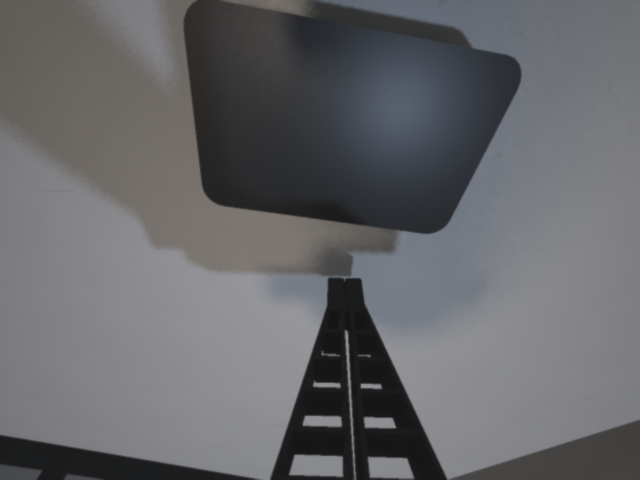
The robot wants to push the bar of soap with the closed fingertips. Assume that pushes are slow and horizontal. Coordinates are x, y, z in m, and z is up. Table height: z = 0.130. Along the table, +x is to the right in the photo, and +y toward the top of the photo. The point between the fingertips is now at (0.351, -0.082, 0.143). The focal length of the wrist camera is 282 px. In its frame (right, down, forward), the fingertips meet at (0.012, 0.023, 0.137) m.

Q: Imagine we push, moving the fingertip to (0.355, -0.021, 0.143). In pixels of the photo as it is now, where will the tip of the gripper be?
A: (361, 168)

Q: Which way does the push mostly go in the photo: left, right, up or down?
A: up

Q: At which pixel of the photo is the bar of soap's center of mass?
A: (340, 130)

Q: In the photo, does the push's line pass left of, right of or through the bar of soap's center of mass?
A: Right of it

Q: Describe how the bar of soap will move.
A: It slides, and turns counterclockwise by about 15° (seen from above).
